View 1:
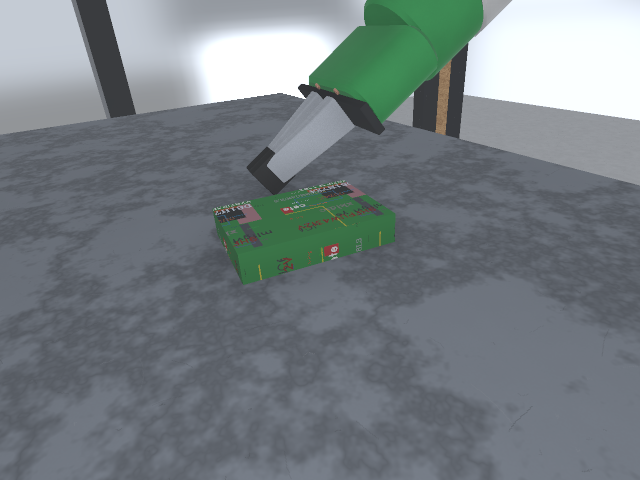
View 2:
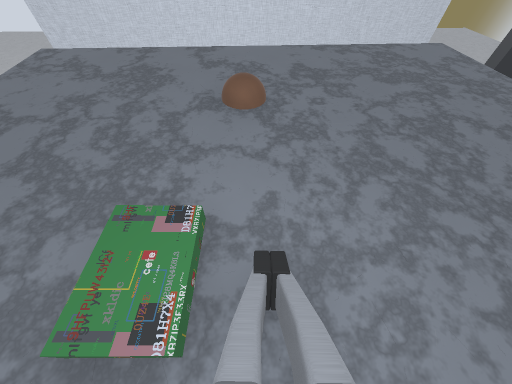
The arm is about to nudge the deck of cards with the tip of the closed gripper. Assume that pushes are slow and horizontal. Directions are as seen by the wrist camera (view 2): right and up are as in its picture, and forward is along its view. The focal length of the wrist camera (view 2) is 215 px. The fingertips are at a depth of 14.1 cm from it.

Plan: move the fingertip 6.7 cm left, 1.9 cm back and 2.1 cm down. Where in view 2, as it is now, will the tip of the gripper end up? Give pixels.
(151, 317)

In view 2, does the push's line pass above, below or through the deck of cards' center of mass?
Below it

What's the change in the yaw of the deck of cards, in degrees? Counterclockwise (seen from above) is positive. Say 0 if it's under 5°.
-30

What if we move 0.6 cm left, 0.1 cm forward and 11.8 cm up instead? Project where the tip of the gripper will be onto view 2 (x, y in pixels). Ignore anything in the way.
(259, 88)

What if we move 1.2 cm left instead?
(250, 267)

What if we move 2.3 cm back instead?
(271, 282)
